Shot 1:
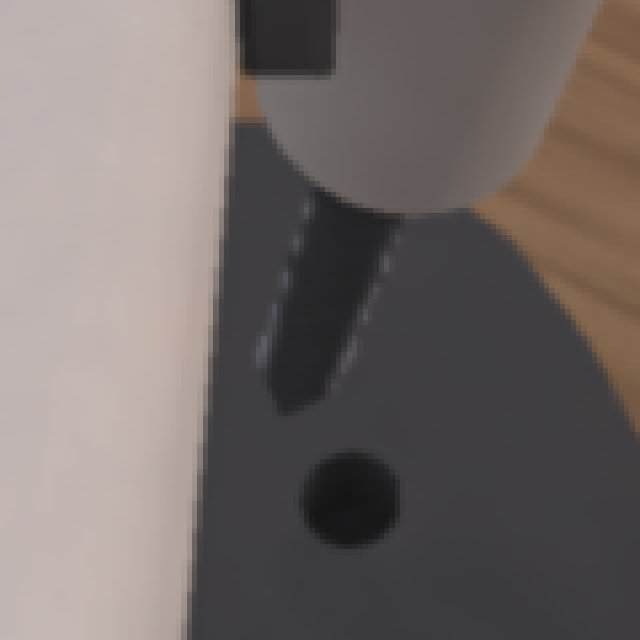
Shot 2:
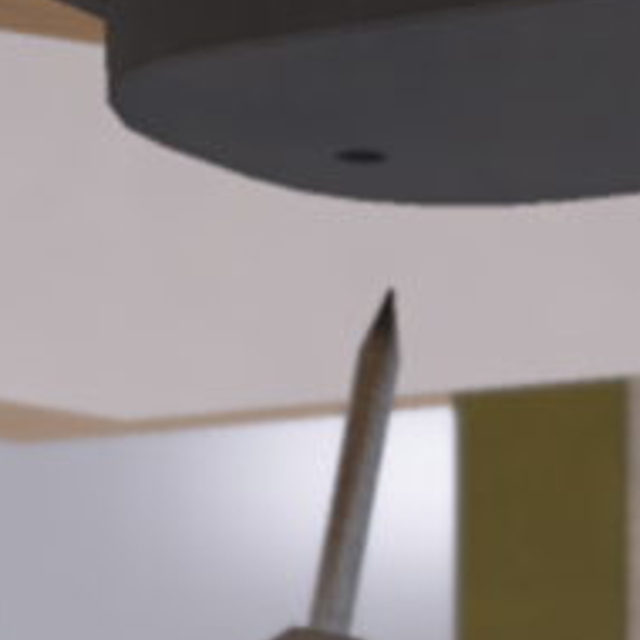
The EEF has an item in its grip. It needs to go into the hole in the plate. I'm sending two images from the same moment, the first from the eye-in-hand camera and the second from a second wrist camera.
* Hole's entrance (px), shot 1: (351, 499)
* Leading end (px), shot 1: (284, 410)
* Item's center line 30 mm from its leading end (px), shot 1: (417, 43)
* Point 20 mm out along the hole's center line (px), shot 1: (326, 303)
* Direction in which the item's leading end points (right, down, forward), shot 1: [-0.20, 0.49, 0.85]
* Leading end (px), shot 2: (391, 288)
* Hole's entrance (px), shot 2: (361, 156)
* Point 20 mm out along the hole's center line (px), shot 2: (363, 434)
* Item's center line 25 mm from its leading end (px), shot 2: (329, 624)
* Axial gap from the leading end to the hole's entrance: 9.4 mm
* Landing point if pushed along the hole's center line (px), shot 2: (390, 157)
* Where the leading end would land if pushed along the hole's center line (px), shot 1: (298, 497)
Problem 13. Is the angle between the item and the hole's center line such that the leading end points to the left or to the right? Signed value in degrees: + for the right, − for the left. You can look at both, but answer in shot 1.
-11
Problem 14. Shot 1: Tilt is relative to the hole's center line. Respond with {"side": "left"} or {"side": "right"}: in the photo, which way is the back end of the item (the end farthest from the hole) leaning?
{"side": "right"}
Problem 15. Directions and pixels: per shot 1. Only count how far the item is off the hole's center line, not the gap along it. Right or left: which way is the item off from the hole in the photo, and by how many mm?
Left, 2.1 mm
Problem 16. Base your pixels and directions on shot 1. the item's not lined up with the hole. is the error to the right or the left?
to the left
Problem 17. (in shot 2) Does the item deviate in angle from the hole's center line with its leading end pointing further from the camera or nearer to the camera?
Nearer
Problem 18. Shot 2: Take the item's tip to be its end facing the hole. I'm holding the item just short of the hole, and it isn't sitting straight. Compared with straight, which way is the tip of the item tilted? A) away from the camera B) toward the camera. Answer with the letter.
B
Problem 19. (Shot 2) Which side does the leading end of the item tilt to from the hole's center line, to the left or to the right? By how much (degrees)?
Right, 11 degrees
